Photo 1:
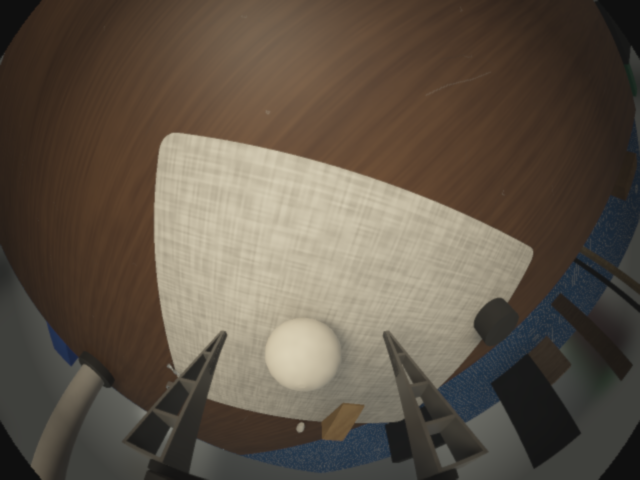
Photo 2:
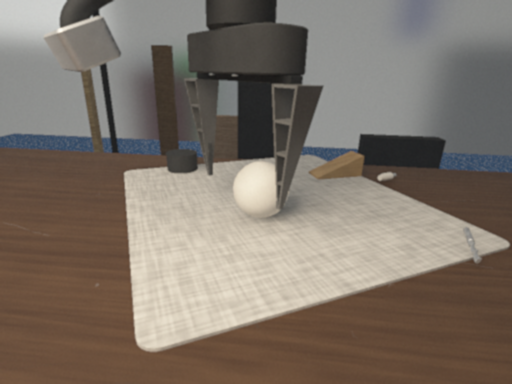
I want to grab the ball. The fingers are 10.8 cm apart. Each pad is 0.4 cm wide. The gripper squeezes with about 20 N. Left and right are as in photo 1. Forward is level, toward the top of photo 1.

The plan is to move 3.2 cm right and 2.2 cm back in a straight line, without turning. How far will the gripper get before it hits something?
About 3.1 cm
